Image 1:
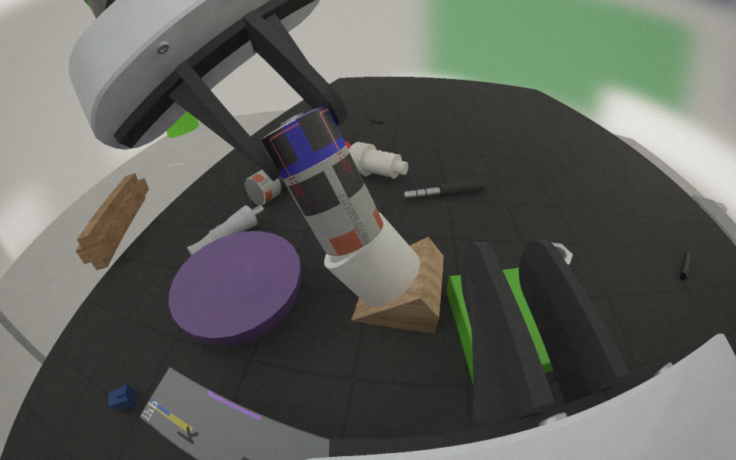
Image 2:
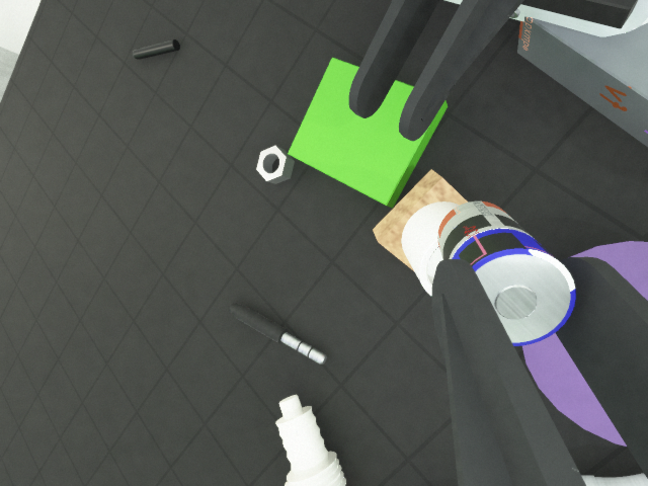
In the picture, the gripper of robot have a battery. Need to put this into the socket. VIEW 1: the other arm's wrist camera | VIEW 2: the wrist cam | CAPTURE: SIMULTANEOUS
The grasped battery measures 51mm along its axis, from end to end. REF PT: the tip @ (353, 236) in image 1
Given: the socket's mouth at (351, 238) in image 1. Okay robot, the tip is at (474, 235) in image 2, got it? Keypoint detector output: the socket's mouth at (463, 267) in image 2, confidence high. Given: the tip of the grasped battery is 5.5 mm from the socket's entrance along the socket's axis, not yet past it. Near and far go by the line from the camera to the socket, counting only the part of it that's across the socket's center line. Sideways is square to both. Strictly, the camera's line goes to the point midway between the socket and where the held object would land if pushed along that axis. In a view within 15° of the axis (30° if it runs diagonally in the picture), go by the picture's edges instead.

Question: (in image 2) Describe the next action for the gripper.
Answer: Swing the battery's back end 6° right and 14° away from the camera, pivoting on its tip. Move the battery 11.0 mm left and 12.3 mm away from the camera. Then guide it straight in.
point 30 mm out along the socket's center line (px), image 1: (305, 191)
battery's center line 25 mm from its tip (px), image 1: (324, 181)
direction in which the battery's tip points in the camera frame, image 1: [0.41, 0.82, 0.40]
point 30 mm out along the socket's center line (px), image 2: (500, 312)
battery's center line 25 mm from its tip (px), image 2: (490, 261)
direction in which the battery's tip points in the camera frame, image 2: [0.20, -0.33, 0.92]
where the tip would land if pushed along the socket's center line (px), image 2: (468, 229)
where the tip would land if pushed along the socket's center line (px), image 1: (362, 245)
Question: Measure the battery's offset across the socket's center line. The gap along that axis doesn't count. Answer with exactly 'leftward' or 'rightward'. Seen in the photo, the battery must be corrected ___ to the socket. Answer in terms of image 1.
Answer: leftward
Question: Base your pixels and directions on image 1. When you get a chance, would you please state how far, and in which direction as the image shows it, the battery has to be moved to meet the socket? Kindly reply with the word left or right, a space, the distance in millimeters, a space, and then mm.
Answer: left 1.3 mm
